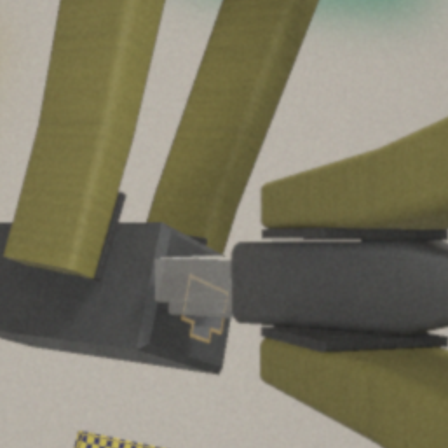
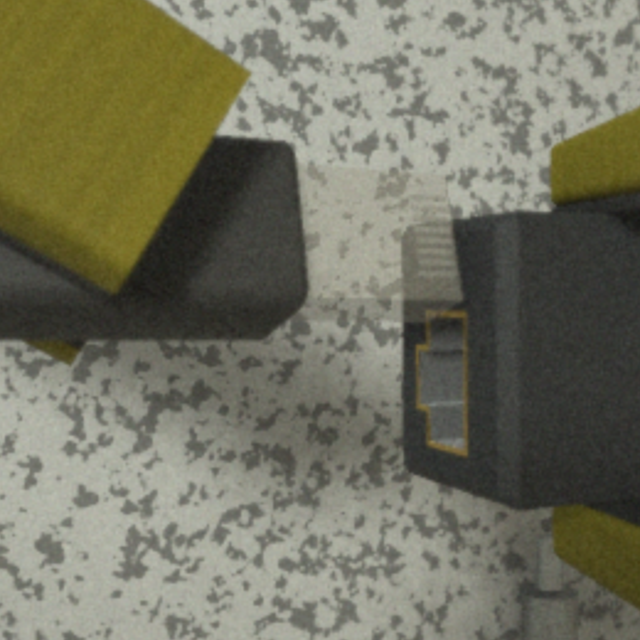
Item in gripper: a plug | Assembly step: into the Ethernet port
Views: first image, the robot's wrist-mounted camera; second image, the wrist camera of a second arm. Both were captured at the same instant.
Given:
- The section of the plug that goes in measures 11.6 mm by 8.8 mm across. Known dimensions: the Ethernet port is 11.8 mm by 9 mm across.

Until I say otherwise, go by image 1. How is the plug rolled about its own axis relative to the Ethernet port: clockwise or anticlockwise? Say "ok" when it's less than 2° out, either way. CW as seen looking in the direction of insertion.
anticlockwise
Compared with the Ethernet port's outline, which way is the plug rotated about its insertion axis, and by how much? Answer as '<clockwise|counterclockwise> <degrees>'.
counterclockwise 18
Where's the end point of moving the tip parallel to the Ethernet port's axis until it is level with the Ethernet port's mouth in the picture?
(168, 277)
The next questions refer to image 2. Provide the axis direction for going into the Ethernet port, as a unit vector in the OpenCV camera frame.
[0.89, 0.00, 0.45]
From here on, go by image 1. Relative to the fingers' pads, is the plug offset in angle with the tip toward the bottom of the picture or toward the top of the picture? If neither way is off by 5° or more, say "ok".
ok
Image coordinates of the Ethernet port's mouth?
(205, 305)
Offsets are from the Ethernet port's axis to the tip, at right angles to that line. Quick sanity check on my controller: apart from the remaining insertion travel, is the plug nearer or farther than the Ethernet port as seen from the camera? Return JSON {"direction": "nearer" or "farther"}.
{"direction": "nearer"}
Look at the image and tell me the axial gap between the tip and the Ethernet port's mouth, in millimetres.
2
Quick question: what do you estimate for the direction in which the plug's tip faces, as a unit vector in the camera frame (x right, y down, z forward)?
[-0.77, 0.03, 0.63]
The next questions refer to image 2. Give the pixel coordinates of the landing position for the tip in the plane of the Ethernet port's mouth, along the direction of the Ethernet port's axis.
(454, 249)
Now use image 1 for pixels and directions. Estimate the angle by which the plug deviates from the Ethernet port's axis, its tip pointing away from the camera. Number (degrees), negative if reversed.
1
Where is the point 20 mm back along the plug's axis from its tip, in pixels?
(285, 281)
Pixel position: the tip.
(176, 278)
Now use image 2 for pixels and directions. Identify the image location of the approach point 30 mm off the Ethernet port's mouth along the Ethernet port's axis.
(111, 397)
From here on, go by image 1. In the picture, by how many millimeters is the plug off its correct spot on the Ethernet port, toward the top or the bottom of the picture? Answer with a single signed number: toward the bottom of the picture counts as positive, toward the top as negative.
-4 mm
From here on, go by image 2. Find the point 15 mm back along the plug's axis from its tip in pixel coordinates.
(279, 242)
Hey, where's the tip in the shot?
(438, 249)
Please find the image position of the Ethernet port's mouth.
(446, 380)
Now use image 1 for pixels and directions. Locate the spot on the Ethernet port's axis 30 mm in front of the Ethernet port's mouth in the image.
(371, 318)
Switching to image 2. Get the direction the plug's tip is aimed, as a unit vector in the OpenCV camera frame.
[0.89, 0.02, 0.46]
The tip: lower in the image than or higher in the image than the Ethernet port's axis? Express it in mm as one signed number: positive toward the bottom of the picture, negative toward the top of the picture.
-12
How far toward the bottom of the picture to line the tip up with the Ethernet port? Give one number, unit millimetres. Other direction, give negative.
12
